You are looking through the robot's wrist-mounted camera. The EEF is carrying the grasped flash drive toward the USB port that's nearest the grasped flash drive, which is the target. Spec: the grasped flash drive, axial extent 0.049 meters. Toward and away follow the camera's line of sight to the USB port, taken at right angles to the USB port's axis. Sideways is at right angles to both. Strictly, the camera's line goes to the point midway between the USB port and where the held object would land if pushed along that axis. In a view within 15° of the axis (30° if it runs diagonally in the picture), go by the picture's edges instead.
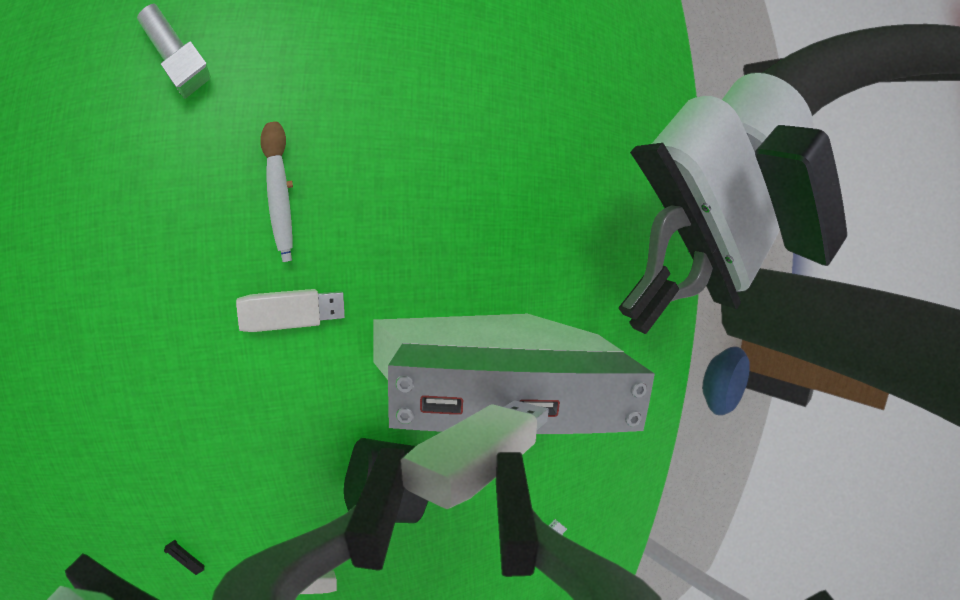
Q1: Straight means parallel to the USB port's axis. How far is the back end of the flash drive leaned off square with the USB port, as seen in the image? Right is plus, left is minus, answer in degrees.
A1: -31°

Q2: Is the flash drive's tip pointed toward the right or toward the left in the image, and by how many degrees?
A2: Toward the right, 31°

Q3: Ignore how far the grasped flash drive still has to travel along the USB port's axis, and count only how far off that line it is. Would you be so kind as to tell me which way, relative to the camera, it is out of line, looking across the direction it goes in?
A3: Toward the camera

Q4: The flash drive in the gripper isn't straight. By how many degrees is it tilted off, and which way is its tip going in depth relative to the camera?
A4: 18°, tip away from the camera

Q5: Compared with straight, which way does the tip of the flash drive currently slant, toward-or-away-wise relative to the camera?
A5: Away from the camera

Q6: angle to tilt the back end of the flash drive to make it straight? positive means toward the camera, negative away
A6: -18°

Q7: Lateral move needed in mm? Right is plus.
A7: 2.6 mm

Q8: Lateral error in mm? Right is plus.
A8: -2.6 mm

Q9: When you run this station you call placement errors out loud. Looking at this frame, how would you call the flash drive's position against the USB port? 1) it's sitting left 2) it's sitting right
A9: 1
